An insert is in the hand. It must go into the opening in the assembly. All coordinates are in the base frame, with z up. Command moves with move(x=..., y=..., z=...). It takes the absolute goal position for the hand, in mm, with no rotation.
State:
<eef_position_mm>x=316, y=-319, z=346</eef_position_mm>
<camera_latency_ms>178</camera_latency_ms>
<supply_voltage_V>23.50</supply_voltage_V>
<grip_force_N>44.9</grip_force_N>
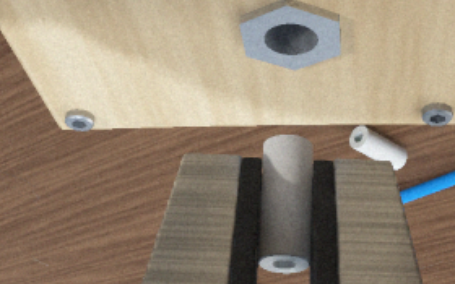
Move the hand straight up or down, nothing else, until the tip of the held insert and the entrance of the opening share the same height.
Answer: move(x=316, y=-319, z=330)

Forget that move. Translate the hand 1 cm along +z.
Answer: move(x=316, y=-319, z=356)
